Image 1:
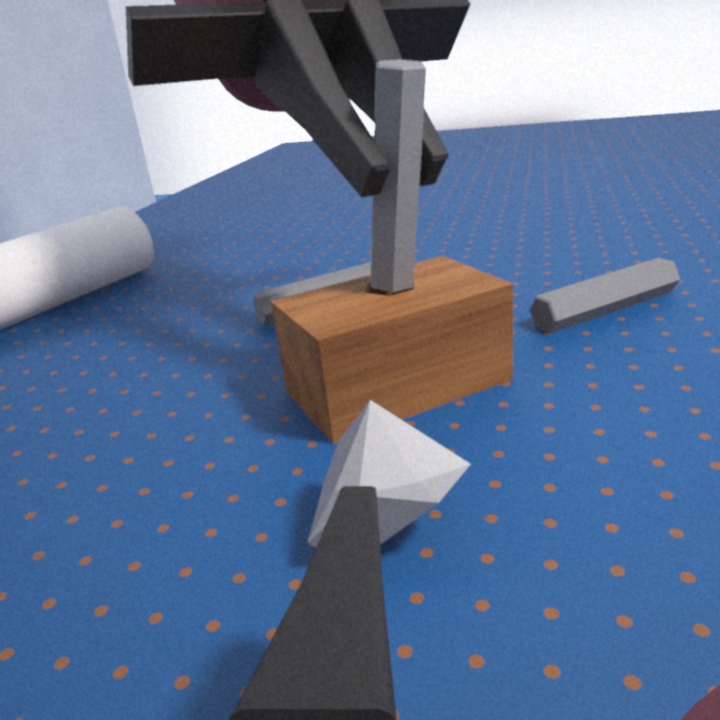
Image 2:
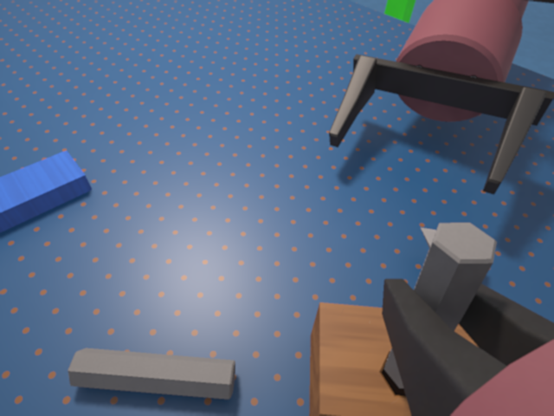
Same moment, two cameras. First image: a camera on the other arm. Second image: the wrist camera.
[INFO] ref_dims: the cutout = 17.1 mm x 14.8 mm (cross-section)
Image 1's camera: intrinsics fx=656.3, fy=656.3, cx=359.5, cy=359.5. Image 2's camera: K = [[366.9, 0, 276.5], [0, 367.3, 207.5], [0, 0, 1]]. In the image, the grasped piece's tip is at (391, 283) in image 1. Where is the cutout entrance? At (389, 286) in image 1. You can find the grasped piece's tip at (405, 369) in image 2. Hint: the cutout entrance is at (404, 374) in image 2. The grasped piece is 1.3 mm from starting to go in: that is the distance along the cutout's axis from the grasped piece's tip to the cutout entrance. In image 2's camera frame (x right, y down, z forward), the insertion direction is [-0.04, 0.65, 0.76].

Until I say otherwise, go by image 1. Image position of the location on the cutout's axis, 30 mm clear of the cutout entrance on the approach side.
(382, 198)
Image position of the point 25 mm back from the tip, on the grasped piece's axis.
(394, 212)
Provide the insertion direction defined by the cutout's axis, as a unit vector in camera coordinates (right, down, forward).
[0.10, 0.89, 0.43]
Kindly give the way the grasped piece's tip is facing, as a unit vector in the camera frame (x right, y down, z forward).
[-0.02, 0.85, 0.53]
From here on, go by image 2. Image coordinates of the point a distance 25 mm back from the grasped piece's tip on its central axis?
(421, 333)
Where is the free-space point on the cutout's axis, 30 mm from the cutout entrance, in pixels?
(433, 344)
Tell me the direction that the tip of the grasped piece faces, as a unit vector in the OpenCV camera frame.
[0.01, 0.76, 0.65]
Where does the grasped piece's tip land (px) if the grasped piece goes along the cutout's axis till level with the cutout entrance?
(404, 370)
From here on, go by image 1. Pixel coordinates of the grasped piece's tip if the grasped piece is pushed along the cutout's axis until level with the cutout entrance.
(391, 287)
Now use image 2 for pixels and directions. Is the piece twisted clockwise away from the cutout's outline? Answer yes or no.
No
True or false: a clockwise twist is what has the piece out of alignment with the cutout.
False
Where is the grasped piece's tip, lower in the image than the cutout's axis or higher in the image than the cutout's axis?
Higher
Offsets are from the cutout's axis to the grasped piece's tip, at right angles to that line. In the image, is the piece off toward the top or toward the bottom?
Top
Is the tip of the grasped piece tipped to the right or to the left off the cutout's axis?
Right
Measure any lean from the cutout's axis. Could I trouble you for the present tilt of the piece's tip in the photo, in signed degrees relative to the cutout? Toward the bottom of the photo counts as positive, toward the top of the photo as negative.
+8°
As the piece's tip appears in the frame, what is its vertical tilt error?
Tip tilted down
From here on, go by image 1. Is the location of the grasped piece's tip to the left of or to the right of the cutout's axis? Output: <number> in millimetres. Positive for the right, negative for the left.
+0.5
